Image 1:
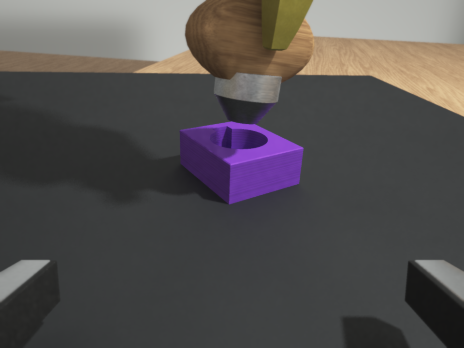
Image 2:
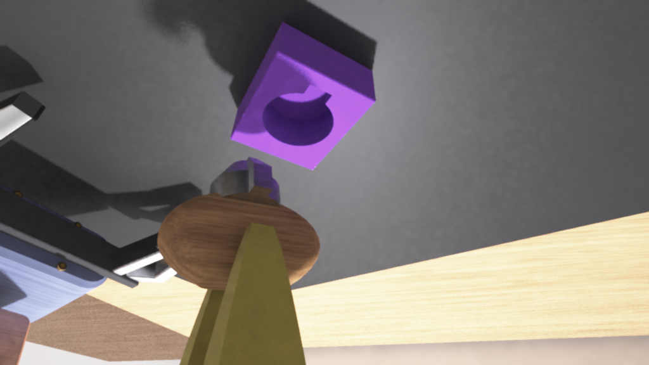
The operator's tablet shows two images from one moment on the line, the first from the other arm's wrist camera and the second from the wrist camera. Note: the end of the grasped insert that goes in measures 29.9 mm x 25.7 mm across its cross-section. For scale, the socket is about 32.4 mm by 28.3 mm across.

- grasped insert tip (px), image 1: (242, 120)
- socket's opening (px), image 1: (238, 138)
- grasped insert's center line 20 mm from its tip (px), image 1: (249, 70)
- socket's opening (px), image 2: (298, 121)
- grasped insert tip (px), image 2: (245, 170)
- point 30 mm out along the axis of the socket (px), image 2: (292, 182)
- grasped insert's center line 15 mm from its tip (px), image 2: (245, 202)
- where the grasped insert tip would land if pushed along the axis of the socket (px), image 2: (251, 140)
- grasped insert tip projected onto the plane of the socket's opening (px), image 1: (240, 157)
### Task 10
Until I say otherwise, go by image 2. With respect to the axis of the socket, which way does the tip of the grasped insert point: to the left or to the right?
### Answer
left
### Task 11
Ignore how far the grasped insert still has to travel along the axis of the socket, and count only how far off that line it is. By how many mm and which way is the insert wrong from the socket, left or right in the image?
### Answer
17.7 mm left
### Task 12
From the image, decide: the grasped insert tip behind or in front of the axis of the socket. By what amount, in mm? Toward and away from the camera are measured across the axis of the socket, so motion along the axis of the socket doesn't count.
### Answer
15.1 mm behind
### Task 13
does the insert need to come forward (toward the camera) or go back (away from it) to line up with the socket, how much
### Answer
forward, 15.1 mm
